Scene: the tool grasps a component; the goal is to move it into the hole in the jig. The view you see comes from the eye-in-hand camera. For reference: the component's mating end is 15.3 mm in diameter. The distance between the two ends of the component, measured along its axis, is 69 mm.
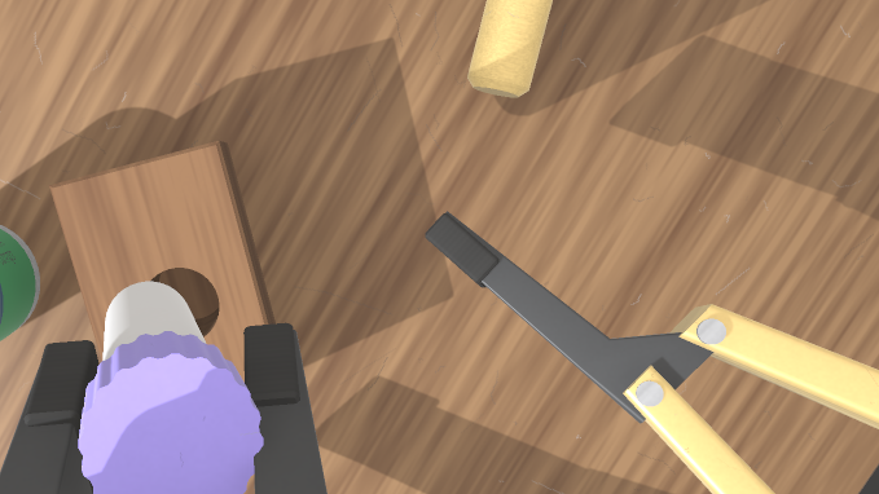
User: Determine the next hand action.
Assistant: Tilt the component's tail end 10° left, pivoting on its tip. Move the component 2.2 mm right and 2.8 mm toward the bottom of the picture. Then slide it straight in.
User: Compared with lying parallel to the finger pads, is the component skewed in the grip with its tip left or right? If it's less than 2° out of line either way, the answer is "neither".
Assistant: left
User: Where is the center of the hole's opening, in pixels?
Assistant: x=180, y=306
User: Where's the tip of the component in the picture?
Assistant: x=148, y=322
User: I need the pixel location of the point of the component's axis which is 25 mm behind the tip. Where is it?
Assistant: x=154, y=352
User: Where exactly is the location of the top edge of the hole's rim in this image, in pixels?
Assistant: x=179, y=267
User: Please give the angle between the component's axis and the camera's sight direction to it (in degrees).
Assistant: 11
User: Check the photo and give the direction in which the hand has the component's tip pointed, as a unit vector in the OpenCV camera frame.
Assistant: [-0.19, -0.14, 0.97]
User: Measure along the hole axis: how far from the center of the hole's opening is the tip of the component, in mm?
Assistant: Can't tell exactly from nearly end-on: about 30 to 51 mm. A look from the side would help.
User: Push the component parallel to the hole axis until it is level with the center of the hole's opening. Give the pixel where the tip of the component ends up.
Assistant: x=169, y=294
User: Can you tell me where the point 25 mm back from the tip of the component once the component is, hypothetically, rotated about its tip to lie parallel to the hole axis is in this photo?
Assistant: x=125, y=353
